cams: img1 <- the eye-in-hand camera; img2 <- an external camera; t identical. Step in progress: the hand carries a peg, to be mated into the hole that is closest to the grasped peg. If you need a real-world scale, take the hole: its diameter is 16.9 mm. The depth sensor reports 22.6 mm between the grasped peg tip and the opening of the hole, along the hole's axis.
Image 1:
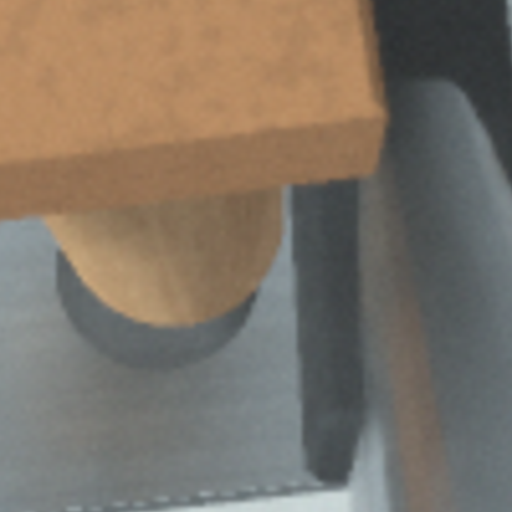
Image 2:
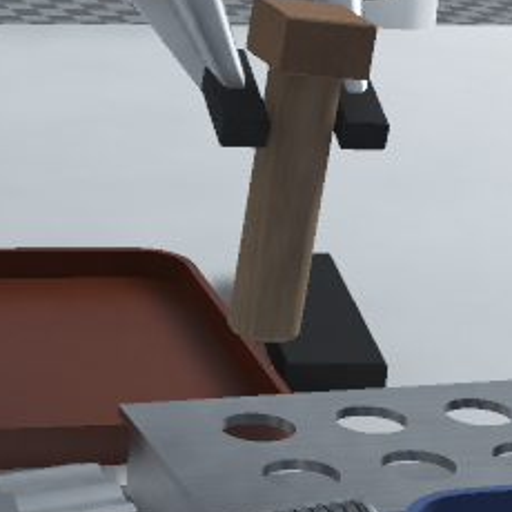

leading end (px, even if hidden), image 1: [173, 216]
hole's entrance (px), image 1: [157, 266]
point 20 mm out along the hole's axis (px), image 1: [162, 221]
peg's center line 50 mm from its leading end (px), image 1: [119, 34]
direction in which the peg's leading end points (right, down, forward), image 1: [0.08, 0.29, 0.95]
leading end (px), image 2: [262, 331]
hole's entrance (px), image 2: [257, 427]
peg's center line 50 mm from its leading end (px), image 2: [299, 111]
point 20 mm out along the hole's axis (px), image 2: [265, 342]
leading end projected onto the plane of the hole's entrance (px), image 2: [254, 427]
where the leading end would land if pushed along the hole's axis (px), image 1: [167, 266]
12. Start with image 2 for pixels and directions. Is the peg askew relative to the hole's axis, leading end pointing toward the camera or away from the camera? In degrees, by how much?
toward, 2°
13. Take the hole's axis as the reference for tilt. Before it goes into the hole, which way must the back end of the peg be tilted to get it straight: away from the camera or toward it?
The back end must be tilted 2° toward the camera.
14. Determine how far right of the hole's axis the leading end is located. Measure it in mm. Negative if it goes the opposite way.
-0.7
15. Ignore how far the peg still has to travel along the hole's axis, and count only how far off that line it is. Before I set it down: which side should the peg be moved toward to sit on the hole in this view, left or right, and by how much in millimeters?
Right, 0.7 millimeters
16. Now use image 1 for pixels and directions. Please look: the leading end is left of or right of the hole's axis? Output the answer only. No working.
right
